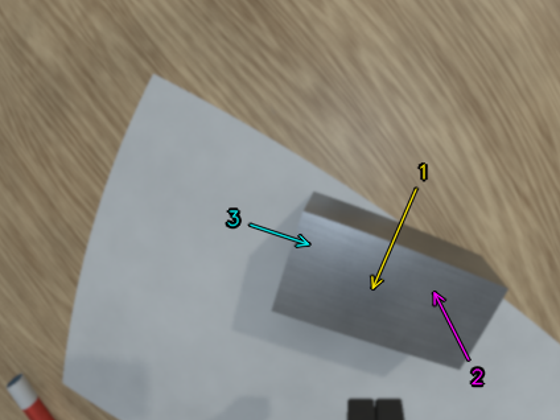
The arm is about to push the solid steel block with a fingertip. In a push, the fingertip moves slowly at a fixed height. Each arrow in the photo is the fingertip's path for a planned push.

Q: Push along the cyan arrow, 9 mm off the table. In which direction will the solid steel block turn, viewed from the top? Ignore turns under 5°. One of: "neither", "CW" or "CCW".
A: neither
